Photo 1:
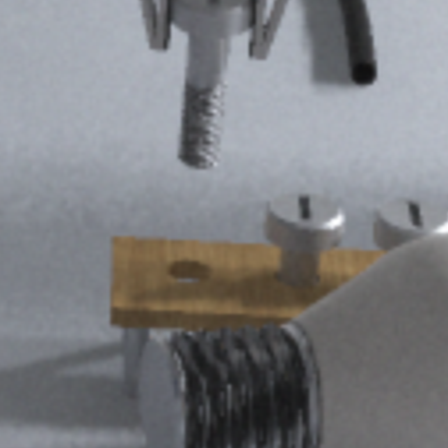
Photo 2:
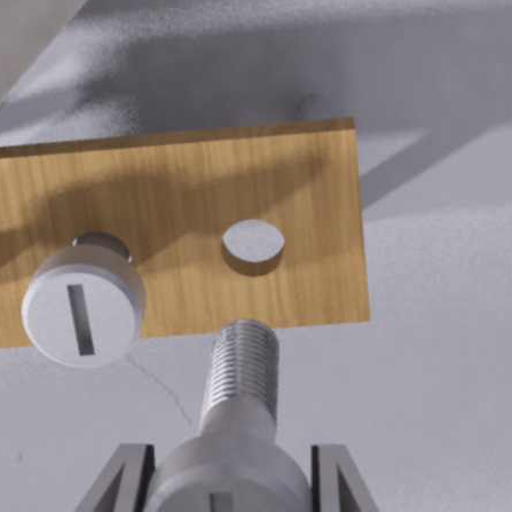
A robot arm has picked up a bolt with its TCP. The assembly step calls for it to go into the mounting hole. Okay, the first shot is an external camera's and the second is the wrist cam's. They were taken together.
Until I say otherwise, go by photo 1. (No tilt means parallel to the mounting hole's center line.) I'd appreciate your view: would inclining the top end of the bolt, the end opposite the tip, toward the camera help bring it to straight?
No
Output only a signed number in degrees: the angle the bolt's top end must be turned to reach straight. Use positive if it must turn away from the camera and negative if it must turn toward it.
7
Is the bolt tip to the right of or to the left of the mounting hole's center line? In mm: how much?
0.0 mm
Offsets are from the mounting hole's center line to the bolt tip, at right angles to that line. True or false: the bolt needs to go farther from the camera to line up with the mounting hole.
True
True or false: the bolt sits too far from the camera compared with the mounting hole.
False
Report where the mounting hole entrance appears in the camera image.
x=189, y=270
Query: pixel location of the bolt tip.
x=198, y=158
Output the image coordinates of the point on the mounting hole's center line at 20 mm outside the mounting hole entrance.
x=196, y=180
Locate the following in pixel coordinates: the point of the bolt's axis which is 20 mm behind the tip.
x=206, y=70
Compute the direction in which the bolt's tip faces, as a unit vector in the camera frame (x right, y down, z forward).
[-0.03, 0.85, 0.53]
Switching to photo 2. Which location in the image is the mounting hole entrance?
x=253, y=248
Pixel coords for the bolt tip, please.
x=246, y=348
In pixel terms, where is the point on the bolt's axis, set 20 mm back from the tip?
x=236, y=440
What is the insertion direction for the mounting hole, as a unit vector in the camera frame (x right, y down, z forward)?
[0.03, -0.37, 0.93]
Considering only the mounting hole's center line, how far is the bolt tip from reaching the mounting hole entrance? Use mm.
25.0 mm
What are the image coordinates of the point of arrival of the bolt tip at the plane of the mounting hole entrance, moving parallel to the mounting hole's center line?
x=253, y=244
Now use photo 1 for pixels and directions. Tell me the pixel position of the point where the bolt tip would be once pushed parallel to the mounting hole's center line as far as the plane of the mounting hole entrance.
x=189, y=272
